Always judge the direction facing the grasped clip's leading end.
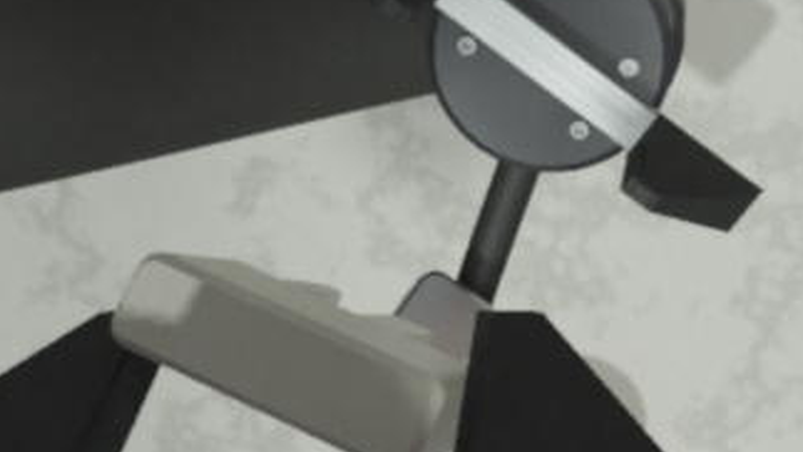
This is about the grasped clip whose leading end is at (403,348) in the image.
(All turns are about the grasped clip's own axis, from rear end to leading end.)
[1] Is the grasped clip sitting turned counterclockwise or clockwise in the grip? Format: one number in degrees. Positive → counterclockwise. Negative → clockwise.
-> 22

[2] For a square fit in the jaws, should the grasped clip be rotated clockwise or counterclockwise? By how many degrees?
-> clockwise, 22 degrees
